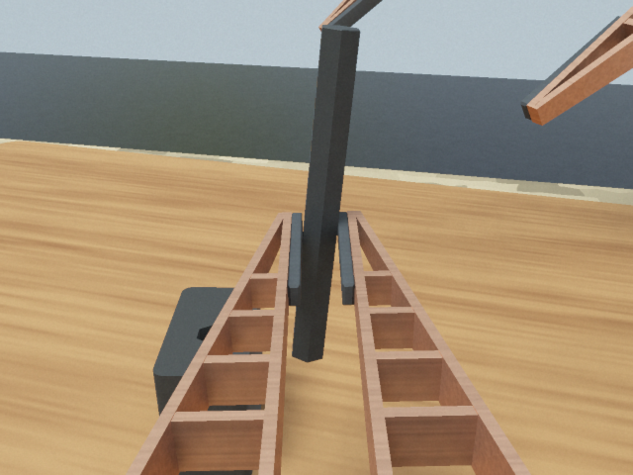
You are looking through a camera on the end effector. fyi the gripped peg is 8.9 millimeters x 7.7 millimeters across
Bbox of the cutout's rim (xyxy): [196, 325, 226, 342]
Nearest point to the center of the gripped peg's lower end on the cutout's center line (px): [209, 306]
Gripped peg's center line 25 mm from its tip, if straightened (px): [306, 266]
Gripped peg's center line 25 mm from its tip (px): [316, 263]
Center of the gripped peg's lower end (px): [307, 353]
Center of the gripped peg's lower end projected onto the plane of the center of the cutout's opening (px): [307, 382]
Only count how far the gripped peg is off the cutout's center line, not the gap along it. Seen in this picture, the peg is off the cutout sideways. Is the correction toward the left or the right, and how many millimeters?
Toward the left, 25.1 mm
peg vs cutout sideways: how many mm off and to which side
25.1 mm, right
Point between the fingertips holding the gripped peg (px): [319, 221]
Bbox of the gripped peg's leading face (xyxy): [291, 343, 322, 362]
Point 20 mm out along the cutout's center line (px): [206, 273]
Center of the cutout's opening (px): [211, 333]
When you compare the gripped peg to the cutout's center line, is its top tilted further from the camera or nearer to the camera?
Further
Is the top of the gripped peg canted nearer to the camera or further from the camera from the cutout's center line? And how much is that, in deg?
Further, 3°
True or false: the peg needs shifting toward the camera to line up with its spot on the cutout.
False
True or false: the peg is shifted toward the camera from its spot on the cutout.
True
